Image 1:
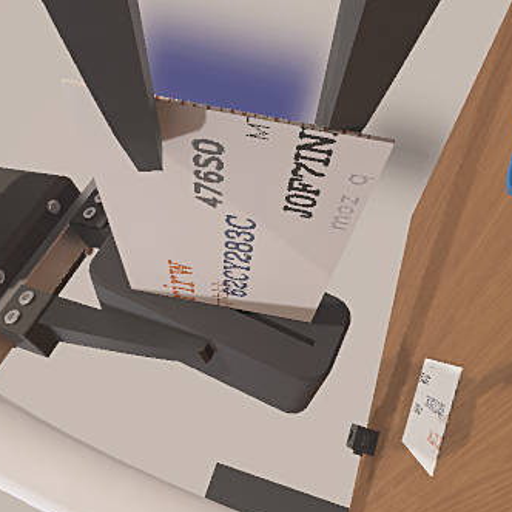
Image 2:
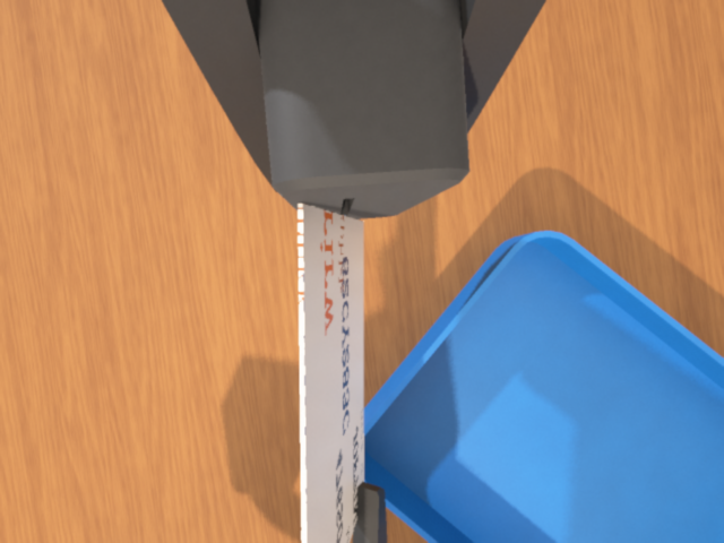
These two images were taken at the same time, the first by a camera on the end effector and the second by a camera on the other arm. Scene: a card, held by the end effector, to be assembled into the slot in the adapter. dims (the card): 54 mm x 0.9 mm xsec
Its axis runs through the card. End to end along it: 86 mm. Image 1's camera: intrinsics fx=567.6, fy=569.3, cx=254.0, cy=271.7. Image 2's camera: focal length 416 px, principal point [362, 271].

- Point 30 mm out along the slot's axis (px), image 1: [236, 254]
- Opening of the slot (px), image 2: [345, 211]
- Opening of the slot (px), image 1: [229, 304]
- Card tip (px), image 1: [221, 304]
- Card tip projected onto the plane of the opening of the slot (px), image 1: [221, 305]
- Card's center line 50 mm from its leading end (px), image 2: [340, 421]
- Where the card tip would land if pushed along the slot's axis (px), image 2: [339, 211]

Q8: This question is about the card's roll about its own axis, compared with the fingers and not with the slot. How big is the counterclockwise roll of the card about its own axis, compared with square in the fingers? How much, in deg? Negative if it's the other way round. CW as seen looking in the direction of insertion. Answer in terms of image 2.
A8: -15.1
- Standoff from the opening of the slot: 0.7 mm
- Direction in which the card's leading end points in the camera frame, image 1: [-0.07, 0.41, 0.91]
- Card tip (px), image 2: [339, 214]
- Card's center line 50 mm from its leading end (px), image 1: [224, 221]

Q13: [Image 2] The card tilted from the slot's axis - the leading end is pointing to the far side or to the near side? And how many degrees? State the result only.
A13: 0.0°

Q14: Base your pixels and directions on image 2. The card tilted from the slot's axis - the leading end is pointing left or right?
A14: Right

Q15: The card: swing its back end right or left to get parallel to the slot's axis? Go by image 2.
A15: Right

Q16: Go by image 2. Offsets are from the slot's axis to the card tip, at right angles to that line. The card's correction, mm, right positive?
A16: 1.4 mm

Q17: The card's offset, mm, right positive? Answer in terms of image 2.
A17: -1.4 mm

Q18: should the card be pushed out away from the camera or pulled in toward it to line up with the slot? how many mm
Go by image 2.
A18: pushed out away from the camera, 2.2 mm

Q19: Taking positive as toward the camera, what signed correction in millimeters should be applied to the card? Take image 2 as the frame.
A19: -2.2 mm

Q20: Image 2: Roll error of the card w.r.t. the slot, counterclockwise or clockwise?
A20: Counterclockwise

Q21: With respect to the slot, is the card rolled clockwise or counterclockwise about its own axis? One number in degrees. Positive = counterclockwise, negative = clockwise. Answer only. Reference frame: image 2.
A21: 15.1
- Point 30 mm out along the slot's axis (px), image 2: [355, 334]

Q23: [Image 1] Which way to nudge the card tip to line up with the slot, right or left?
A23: Right

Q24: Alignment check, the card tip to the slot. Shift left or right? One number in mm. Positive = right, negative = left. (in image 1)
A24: 2.5
